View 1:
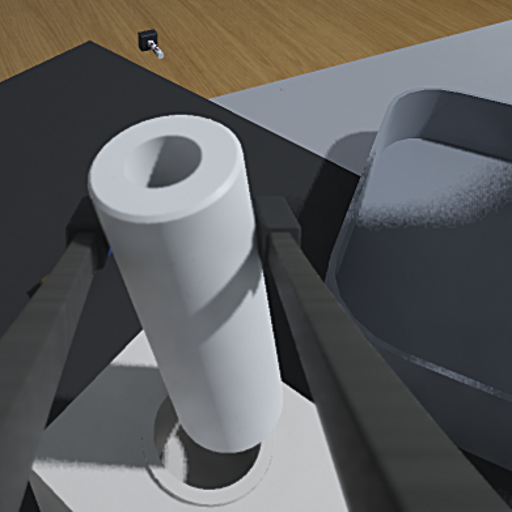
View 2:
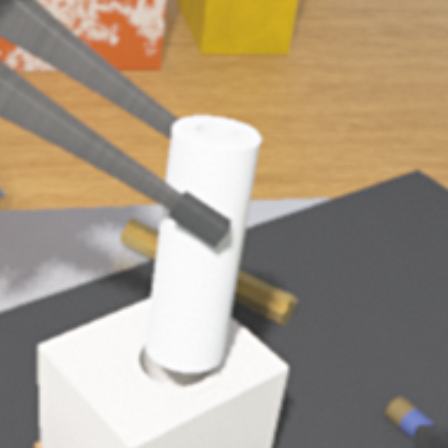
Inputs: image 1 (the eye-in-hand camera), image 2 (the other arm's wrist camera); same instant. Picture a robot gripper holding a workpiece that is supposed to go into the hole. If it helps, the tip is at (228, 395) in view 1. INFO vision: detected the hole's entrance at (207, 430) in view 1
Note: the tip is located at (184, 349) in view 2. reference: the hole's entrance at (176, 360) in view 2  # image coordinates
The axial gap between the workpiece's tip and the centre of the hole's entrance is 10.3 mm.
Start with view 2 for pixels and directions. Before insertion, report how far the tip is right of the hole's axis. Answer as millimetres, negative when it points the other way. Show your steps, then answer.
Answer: Tip at (184, 349), hole at (176, 360)
Gap along the axis ≈ 10.3 mm
Pushed straight in, it lands at (182, 371)
Its miss has a component of 7.0 px right
Scale that way ≈ 2.9 px/mm
Offset = 7.0 / 2.9 = 2.4 mm
Answer: 2.4

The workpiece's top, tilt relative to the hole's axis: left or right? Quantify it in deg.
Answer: 2 deg right

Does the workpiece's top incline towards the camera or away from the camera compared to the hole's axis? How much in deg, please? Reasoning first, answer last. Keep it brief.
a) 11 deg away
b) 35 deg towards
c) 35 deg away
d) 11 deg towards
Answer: Tip at (184, 349)
50 mm back along its center line: (205, 213)
If it were straight, that would be at (198, 227)
The difference has a component of 17.2 px away from the camera
At about 1.87 px/mm, that's 17.2 / 1.87 = 9.2 mm
Its top leans asin(9.2 / 50) = 11° that way, so its tip points towards the camera
Answer: a

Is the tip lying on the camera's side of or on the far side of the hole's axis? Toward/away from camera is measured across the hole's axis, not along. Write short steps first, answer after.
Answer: View 2: tip at (184, 349), hole at (176, 360)
View 1: tip at (228, 395), hole at (207, 430)
Let g be the gap along the axis, d the offset away from view 2's camera, and s the offset to the right in view 2
s ≈ 2.4 mm
In view 2 it looks 3.8 mm out along the axis: 0.73 g + 0.69 d = 3.8
In view 1 it looks 4.7 mm across the axis (right is positive): -0.97 d - 0.24 s = 4.7
Solving: g = 10.3 mm, d = -5.4 mm
Answer: Camera's side

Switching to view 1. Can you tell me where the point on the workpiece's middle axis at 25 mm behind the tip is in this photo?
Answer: (212, 337)

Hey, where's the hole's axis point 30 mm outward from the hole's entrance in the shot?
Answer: (211, 363)

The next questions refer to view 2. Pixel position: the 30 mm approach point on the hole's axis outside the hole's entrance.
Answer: (183, 293)

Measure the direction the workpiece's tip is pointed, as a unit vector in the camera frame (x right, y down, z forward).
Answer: [-0.13, 0.86, 0.49]

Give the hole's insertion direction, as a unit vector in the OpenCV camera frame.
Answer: [-0.09, 0.76, 0.64]

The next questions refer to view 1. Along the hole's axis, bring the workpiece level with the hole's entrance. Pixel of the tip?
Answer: (226, 417)

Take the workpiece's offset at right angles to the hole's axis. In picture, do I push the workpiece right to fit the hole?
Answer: No

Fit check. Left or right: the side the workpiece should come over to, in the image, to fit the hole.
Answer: Left
